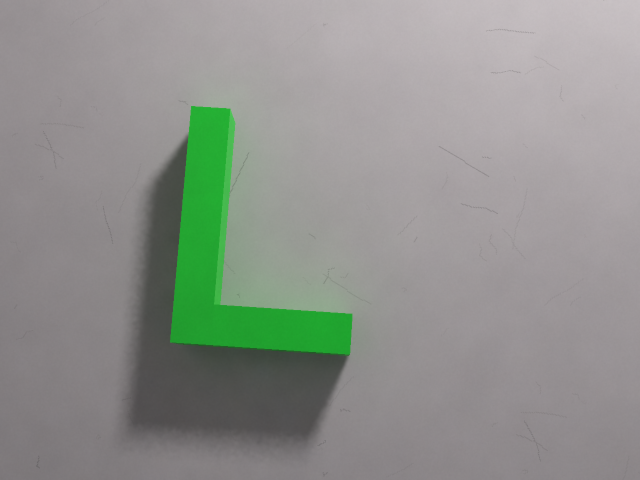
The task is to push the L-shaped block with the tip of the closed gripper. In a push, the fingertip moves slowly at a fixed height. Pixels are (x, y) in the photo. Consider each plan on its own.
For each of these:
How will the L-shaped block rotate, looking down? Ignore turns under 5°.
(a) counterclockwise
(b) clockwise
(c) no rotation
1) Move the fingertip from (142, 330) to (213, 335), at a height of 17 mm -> a
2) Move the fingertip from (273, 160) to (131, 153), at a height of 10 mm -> a
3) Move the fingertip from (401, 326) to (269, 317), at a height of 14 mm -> b
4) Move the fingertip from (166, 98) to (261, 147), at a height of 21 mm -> b
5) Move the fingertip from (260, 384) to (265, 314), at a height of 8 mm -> a
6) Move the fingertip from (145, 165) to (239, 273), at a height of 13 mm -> b
